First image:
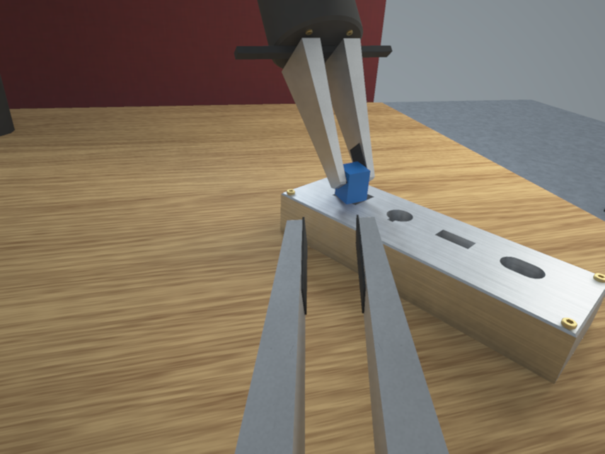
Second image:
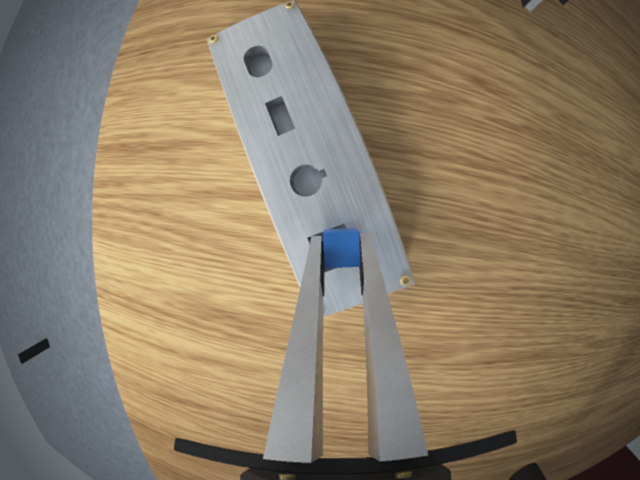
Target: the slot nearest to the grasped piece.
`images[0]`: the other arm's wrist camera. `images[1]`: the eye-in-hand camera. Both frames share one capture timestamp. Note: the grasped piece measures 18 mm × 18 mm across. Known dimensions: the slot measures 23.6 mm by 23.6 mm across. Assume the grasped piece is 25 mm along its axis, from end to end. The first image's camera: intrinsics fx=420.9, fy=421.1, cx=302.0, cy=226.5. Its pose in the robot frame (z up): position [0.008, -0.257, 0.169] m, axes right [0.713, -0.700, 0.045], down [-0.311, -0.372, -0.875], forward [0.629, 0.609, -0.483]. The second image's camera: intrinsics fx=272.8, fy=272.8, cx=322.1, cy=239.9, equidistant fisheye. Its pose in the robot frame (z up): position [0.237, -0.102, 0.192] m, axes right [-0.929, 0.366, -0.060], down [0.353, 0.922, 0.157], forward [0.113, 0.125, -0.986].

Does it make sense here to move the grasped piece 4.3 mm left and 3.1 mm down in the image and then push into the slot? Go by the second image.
Not yet. Tilt the grasped piece's rear end 3.0° down in the image, pivoting on its leading end. Twist it 18.7° counterclockwise, as seen from its rear end. Then make that move, and slide it straight in.

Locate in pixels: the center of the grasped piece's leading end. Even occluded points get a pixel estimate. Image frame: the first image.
[350, 197]

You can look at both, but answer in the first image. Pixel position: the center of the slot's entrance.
[353, 195]

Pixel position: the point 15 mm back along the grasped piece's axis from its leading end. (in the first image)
[352, 179]

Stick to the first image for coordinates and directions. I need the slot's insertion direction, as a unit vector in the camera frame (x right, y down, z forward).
[-0.04, 0.87, 0.48]

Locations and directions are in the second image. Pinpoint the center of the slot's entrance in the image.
[332, 249]

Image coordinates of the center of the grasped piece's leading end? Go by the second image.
[340, 244]

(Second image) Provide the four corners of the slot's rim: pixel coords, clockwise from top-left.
[306, 237], [344, 223], [358, 260], [321, 273]

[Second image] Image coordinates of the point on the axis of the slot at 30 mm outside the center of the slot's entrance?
[331, 260]

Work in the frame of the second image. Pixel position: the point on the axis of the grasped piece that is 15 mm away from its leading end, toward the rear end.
[341, 247]

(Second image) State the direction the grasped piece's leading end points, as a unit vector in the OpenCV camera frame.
[0.03, -0.11, 0.99]

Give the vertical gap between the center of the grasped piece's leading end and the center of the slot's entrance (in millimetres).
0.9

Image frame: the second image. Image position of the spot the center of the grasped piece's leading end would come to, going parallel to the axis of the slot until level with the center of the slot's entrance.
[340, 243]

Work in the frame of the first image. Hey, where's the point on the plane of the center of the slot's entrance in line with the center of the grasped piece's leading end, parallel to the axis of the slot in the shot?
[350, 198]
